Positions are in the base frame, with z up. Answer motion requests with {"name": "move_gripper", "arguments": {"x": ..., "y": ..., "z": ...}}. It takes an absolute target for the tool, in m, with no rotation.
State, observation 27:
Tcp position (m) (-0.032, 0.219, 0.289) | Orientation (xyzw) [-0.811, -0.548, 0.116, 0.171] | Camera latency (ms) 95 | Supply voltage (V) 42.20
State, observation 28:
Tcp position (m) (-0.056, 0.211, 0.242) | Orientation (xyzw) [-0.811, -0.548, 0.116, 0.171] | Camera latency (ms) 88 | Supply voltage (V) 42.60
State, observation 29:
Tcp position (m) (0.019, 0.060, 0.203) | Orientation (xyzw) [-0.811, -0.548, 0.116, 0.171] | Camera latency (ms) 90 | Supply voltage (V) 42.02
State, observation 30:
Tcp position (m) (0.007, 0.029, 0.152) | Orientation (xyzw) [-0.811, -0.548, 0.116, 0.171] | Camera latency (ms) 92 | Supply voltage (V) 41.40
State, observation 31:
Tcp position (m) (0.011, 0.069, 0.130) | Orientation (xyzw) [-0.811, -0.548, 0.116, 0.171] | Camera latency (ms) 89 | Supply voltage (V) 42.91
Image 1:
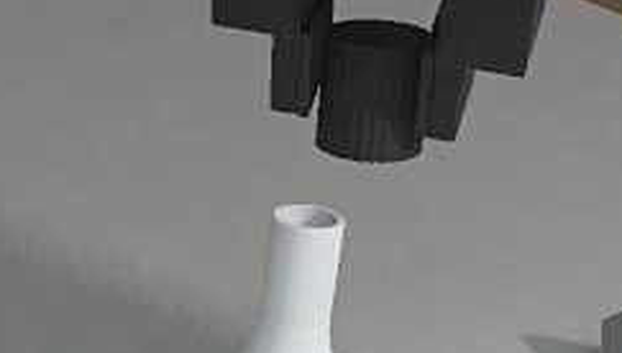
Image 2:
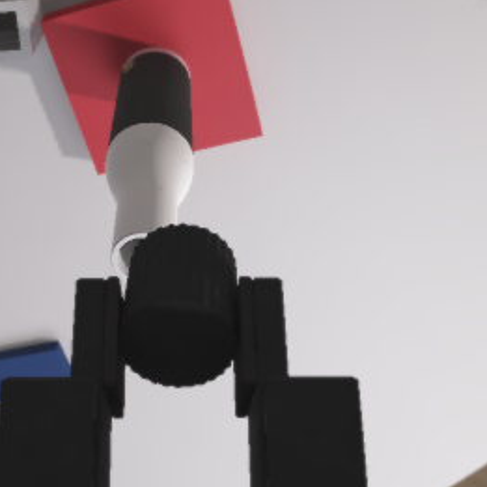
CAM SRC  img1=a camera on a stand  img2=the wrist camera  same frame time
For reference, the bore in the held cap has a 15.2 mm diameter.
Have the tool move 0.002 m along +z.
{"name": "move_gripper", "arguments": {"x": 0.011, "y": 0.069, "z": 0.132}}
